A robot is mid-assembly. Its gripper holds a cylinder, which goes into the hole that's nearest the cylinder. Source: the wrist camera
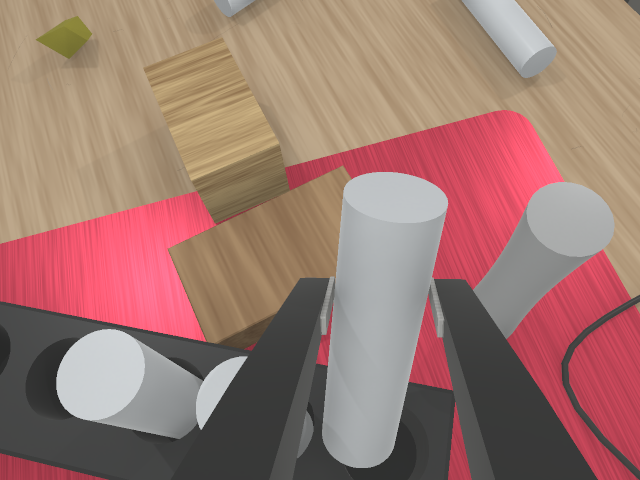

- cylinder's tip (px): (358, 434)
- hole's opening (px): (384, 446)
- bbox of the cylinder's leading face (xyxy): [322, 404, 394, 468]
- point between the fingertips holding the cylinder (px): (381, 284)
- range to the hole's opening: 16.9 cm
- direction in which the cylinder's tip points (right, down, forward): [-0.05, 0.83, 0.56]

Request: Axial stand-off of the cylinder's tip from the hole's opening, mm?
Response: Unclear from nearly end-on: probably 0 to 16 mm. A look from the side would help.
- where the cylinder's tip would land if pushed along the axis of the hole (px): (358, 435)
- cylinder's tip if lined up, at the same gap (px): (385, 445)

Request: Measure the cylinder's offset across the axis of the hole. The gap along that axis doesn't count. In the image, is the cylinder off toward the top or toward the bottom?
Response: Top

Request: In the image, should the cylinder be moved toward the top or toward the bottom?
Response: Bottom

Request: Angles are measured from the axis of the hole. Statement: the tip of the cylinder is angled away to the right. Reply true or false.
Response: false

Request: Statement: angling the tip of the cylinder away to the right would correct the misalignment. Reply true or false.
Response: true

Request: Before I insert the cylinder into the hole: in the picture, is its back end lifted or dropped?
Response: Lifted

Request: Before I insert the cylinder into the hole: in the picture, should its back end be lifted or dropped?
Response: Dropped
